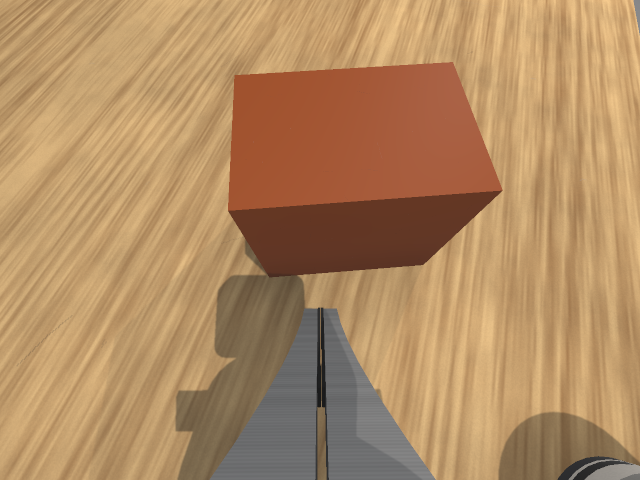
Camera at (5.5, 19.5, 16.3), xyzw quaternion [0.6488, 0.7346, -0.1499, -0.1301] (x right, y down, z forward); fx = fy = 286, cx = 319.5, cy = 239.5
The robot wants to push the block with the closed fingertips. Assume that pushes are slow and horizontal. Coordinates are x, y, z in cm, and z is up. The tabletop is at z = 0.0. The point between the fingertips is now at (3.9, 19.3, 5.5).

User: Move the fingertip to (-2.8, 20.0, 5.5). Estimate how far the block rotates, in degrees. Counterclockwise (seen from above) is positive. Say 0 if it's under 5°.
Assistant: 0
